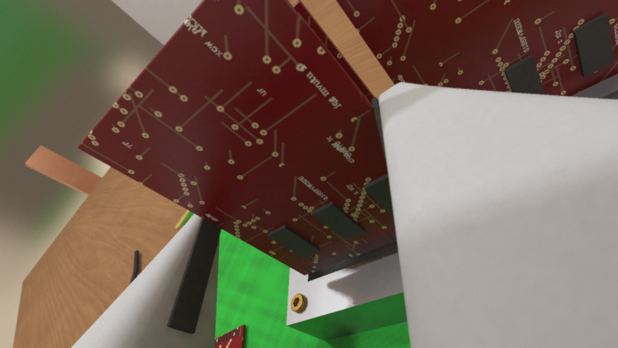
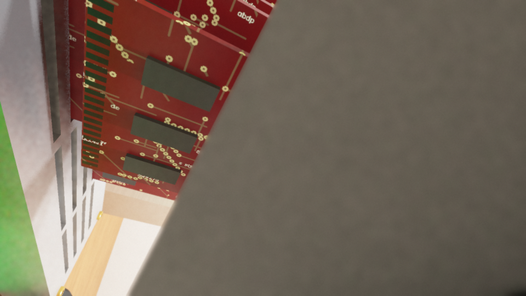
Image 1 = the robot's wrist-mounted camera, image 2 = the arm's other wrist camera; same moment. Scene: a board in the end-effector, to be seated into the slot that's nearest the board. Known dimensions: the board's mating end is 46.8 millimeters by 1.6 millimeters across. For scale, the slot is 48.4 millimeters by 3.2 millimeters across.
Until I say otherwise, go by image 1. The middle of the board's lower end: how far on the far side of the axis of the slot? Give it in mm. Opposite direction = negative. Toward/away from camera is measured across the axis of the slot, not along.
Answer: -4.7
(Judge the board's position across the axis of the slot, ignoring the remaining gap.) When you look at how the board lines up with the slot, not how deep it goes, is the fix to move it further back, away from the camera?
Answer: Yes
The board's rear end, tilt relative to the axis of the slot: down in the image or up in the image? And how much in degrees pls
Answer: 0 degrees
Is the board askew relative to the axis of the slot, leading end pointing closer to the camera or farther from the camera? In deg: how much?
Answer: 0 degrees
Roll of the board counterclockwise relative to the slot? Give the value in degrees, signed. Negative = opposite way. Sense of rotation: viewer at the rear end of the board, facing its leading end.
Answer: 0
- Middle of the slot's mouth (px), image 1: [370, 253]
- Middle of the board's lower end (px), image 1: [370, 248]
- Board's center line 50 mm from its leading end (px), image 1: [224, 134]
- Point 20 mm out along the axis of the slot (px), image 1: [329, 223]
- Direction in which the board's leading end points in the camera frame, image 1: [0.64, 0.54, 0.54]
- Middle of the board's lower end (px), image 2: [84, 96]
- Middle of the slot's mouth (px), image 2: [51, 57]
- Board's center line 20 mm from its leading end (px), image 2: [182, 131]
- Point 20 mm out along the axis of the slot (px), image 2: [158, 98]
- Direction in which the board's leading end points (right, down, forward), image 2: [-0.88, -0.34, -0.33]
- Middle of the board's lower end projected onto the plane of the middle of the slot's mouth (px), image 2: [43, 81]
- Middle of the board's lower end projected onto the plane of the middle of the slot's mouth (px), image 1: [383, 258]
